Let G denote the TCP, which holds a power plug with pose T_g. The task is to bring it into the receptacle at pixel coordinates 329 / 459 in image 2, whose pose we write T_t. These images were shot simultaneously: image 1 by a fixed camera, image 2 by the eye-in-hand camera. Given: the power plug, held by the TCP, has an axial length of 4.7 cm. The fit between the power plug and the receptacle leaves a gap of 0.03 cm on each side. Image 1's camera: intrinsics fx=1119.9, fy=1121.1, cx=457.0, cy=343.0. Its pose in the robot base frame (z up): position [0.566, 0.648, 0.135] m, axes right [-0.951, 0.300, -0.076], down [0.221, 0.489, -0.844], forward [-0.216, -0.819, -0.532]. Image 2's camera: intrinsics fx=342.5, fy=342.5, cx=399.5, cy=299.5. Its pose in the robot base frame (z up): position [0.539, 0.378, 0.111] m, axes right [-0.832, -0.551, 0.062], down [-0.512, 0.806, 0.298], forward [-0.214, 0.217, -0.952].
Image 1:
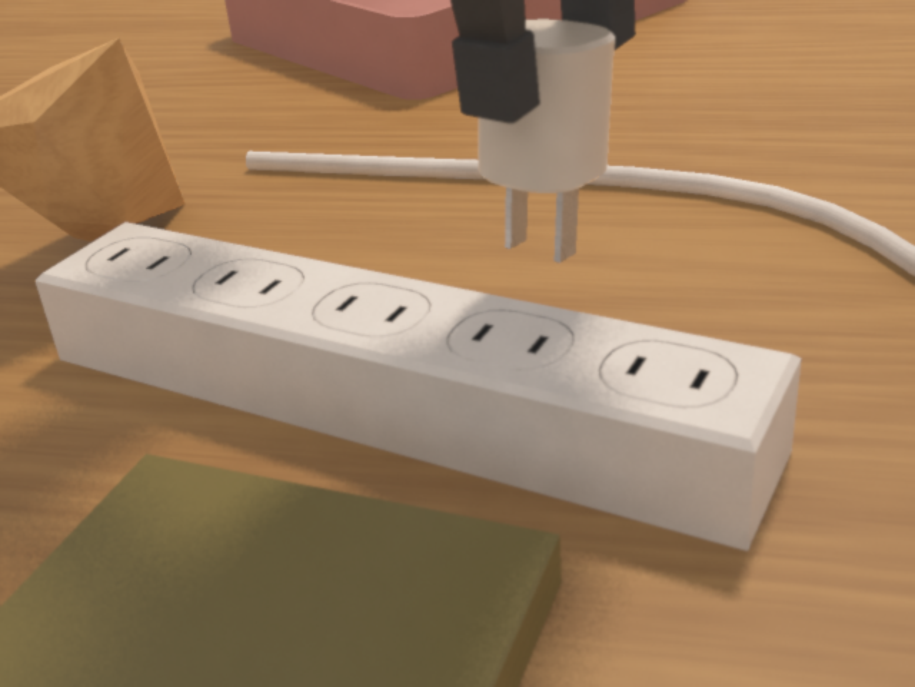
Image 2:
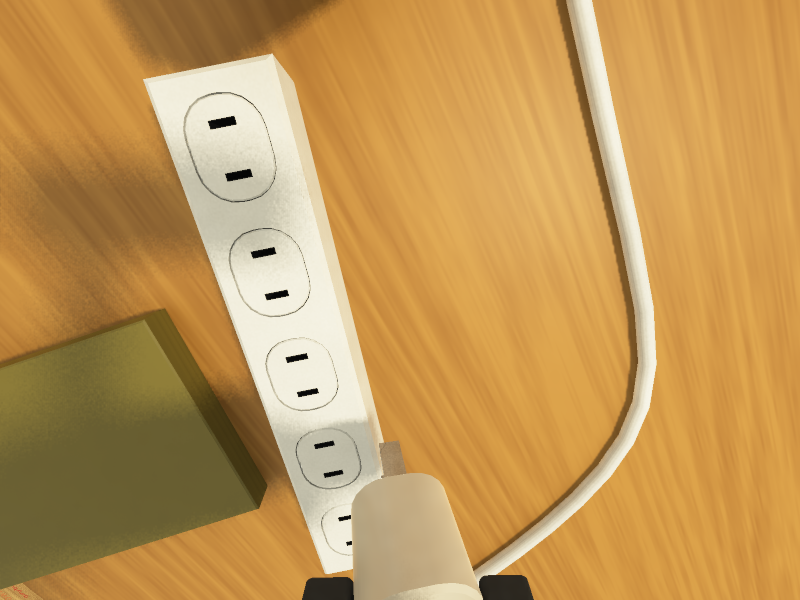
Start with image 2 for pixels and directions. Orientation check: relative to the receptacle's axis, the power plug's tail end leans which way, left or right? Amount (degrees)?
Right, 6°

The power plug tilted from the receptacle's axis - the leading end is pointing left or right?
Left

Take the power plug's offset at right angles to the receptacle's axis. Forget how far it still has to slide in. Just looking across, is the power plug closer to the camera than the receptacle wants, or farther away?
closer

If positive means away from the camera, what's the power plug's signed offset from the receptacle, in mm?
-8.9 mm

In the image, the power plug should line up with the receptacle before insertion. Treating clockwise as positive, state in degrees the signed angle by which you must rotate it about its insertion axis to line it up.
-9°

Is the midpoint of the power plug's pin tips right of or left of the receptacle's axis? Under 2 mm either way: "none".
Right
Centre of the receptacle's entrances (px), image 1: [510, 338]
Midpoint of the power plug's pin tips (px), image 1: [540, 251]
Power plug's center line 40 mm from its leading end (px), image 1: [545, 66]
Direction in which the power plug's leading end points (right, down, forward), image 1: [0.01, 0.89, 0.47]
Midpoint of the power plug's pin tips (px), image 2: [389, 459]
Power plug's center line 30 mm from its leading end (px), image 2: [407, 551]
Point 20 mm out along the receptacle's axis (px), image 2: [319, 510]
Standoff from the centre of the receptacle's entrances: 8.7 mm
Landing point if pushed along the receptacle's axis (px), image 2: [388, 440]
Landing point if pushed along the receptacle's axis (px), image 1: [541, 286]

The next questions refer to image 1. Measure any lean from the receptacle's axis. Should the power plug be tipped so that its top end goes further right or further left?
left

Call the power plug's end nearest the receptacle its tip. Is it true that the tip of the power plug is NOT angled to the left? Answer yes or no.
no
